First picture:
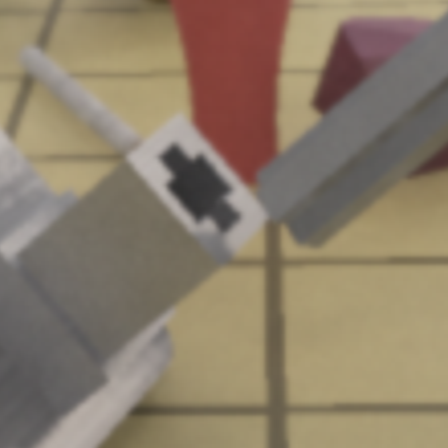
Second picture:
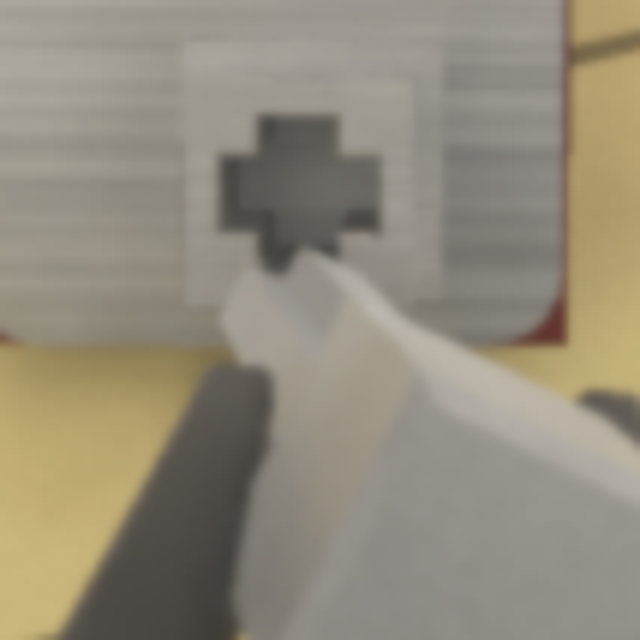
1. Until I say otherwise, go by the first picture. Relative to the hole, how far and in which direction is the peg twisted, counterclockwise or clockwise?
It's twisted 27° clockwise.
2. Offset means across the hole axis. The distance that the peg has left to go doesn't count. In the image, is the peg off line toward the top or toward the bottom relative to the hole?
Toward the bottom
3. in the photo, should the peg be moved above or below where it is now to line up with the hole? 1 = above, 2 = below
1
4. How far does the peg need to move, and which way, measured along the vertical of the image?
8.4 mm toward the top
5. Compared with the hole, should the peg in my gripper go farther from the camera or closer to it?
It should go closer to the camera.
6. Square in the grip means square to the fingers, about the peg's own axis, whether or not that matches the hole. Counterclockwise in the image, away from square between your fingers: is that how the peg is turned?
No
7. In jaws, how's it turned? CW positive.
+23°
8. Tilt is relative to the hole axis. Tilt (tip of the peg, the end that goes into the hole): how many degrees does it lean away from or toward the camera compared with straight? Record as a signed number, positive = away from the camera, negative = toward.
-8°
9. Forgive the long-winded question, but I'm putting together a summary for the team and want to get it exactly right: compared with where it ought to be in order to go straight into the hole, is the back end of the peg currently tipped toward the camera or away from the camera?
Away
